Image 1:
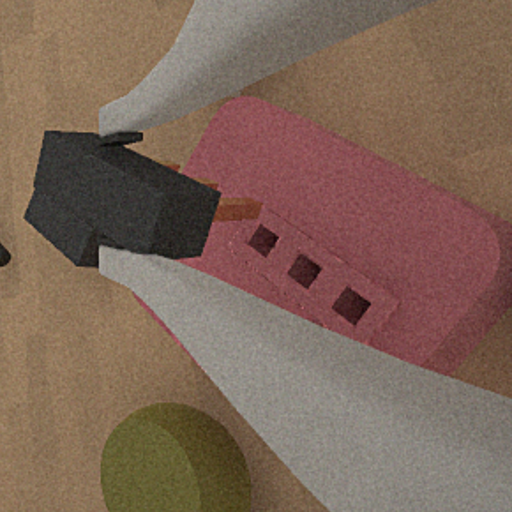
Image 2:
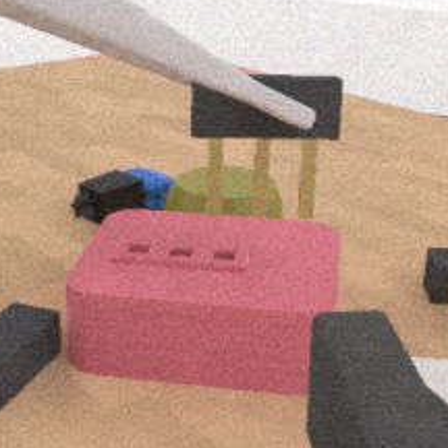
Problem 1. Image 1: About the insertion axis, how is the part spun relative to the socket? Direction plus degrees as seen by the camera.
CCW 8.9°
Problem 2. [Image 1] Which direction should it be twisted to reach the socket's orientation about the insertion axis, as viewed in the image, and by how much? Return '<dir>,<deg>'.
clockwise,8.9
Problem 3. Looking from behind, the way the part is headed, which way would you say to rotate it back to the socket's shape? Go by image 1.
Clockwise.
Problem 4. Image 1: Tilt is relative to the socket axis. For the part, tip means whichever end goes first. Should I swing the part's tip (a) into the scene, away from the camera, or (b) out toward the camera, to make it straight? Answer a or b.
a
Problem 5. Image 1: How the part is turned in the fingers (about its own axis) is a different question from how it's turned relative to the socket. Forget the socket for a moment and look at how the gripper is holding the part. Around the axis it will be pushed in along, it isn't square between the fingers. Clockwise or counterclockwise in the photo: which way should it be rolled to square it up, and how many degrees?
counterclockwise, 21.9 degrees
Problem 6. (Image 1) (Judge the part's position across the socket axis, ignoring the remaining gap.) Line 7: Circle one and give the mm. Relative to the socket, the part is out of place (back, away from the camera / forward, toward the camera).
Back, away from the camera, 17 mm
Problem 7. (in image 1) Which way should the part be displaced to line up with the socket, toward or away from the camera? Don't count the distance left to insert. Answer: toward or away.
toward
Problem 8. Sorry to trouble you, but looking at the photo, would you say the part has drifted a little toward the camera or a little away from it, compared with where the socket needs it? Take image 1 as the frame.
away
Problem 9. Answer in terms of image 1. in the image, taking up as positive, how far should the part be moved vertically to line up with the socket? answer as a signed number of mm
-15 mm
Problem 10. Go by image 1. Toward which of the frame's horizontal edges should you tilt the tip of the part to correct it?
Toward the bottom edge
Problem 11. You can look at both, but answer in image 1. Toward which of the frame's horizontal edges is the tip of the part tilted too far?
Toward the top edge
